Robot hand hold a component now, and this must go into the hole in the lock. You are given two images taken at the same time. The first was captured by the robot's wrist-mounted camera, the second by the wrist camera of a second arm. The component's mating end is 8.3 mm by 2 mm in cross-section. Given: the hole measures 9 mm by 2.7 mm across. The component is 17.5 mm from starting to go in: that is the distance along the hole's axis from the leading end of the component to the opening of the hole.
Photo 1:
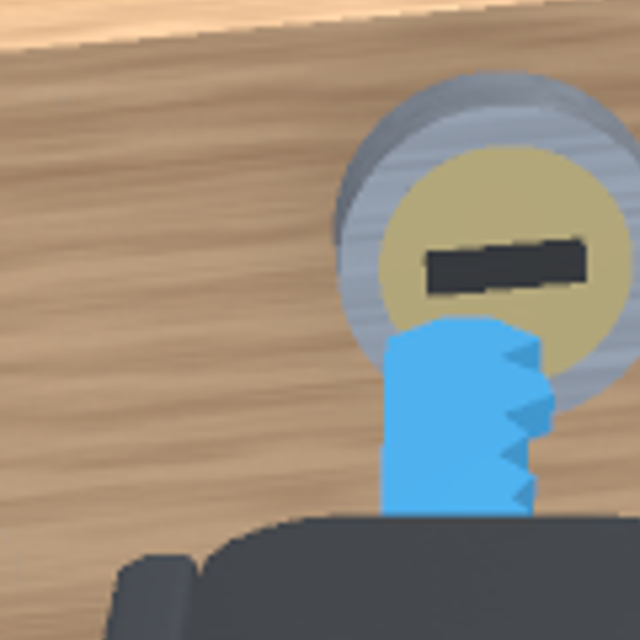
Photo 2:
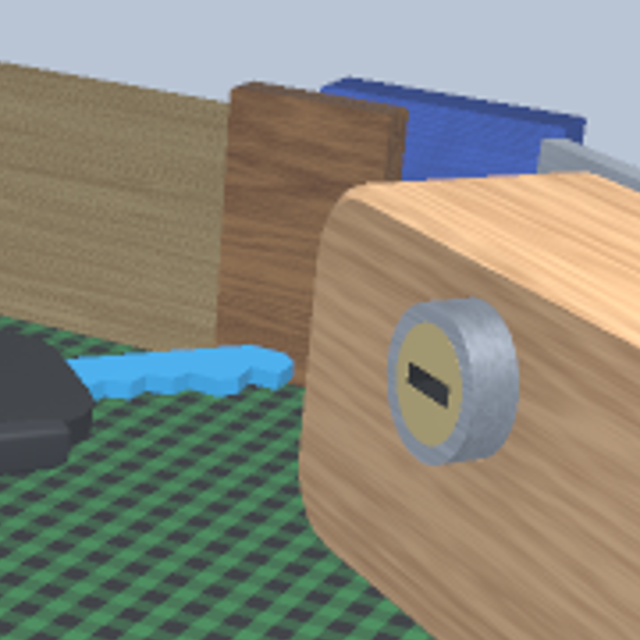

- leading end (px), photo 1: x=467, y=335
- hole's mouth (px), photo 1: x=506, y=267
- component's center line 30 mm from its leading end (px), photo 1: x=473, y=581
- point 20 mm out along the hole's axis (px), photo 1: x=535, y=400
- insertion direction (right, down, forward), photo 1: [-0.06, -0.41, 0.91]
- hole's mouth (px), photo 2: x=428, y=384
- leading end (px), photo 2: x=288, y=366
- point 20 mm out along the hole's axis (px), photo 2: x=280, y=402
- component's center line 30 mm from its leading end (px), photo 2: x=38, y=386
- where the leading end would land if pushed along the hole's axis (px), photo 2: x=417, y=352
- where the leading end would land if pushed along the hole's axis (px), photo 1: x=446, y=223
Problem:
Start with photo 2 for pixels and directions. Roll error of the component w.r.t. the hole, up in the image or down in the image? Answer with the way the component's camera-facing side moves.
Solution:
down
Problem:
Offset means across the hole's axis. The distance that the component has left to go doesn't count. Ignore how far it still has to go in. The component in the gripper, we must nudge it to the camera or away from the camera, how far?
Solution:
To the camera, 2 mm.
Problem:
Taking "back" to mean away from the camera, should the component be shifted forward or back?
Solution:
forward
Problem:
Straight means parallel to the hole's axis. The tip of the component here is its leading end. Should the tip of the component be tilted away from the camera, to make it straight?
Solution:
Yes
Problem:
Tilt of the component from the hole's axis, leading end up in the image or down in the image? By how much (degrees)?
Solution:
down, 1°
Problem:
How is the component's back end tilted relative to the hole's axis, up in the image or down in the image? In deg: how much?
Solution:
up, 1°
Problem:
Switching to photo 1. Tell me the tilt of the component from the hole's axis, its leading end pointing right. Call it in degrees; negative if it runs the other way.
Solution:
3
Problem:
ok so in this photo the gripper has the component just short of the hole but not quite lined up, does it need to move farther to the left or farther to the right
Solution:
farther to the right
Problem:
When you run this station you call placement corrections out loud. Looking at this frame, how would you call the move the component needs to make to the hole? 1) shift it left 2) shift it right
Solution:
2
